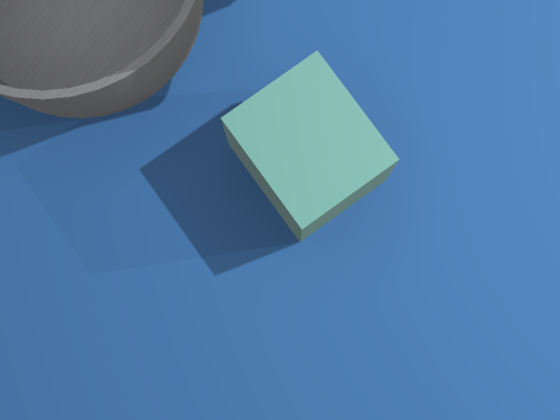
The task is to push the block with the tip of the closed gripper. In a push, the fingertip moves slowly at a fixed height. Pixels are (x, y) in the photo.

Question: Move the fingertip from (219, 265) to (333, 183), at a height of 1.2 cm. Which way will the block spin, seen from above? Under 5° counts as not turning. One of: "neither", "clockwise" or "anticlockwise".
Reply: anticlockwise
